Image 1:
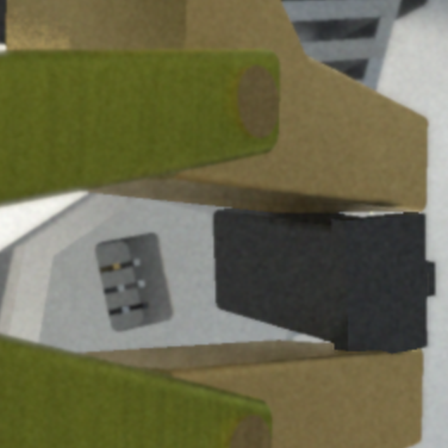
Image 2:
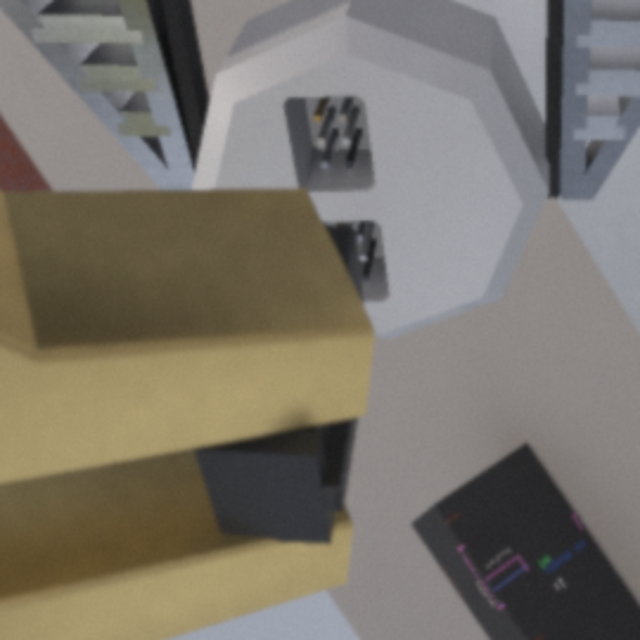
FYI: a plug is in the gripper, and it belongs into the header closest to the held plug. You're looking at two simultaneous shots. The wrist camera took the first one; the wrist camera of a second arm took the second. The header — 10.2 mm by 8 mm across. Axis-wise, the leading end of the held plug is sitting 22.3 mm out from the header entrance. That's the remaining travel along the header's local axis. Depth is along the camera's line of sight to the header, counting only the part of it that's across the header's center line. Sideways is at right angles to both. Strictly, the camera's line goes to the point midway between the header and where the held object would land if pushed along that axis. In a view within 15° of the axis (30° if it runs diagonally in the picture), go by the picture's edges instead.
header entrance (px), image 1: (135, 281)
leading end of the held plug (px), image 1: (247, 256)
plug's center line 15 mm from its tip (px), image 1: (331, 274)
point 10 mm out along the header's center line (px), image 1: (173, 273)
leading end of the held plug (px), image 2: (316, 265)
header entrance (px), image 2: (330, 145)
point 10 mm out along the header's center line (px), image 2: (313, 195)
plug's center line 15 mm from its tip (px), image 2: (286, 407)
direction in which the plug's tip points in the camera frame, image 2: [0.02, -0.78, 0.62]
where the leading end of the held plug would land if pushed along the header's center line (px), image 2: (352, 144)
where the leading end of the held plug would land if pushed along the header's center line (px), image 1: (153, 276)
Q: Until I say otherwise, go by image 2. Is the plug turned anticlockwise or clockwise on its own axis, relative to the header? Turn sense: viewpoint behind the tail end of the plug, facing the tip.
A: clockwise
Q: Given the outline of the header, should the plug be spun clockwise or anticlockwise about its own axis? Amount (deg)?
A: 5 degrees anticlockwise
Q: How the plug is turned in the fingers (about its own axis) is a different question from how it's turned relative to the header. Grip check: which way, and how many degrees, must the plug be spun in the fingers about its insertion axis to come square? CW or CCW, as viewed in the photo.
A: CW 7°
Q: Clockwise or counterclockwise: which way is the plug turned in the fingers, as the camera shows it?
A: counterclockwise
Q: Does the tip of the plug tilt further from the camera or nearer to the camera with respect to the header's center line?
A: nearer
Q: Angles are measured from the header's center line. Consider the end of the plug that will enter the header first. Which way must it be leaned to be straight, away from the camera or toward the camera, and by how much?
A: Away from the camera, 11°
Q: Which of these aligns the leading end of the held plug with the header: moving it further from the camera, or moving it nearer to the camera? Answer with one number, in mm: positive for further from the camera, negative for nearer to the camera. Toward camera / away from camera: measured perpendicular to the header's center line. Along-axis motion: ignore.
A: 1.0
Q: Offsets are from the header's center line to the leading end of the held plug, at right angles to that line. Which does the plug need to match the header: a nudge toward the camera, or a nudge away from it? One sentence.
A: It needs a nudge away from the camera.
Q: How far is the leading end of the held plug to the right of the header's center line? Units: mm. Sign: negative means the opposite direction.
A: 2.0
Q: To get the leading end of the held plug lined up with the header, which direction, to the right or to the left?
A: left
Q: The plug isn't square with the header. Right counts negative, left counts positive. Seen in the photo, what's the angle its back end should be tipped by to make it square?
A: 4°
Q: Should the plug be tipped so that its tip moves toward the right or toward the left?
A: Its tip should move toward the right.
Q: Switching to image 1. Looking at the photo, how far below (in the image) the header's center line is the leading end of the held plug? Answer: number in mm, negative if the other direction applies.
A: -0.1
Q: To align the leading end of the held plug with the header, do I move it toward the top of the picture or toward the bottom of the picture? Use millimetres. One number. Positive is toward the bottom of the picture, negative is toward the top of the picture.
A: 0.1
